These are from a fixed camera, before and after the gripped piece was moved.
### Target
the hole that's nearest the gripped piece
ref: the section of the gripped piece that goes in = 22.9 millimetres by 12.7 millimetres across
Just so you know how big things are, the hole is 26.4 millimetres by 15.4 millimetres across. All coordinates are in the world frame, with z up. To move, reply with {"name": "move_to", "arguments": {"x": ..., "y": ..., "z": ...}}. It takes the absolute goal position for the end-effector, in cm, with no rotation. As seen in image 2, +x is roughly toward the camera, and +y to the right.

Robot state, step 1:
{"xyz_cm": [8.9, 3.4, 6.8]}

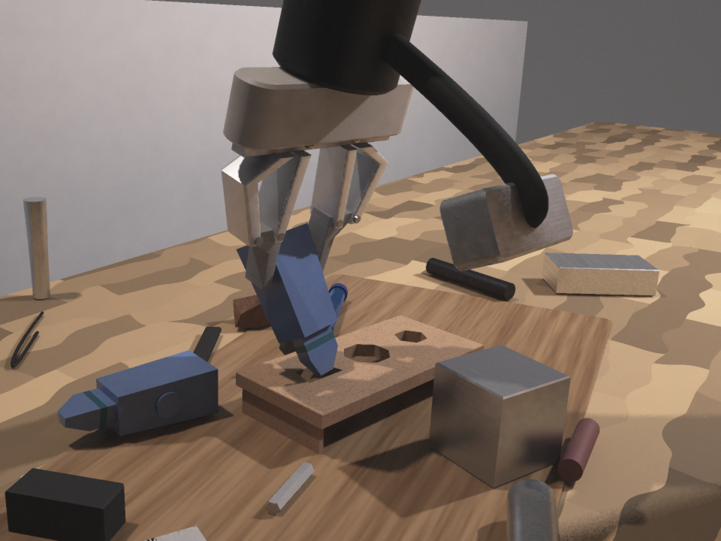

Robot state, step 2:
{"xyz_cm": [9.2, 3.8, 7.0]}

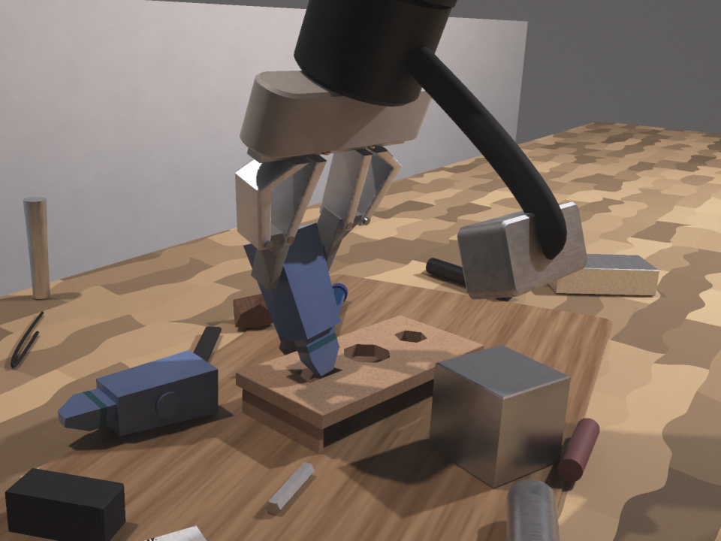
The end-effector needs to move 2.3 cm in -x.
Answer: {"name": "move_to", "arguments": {"x": 6.9, "y": 3.8, "z": 7.0}}
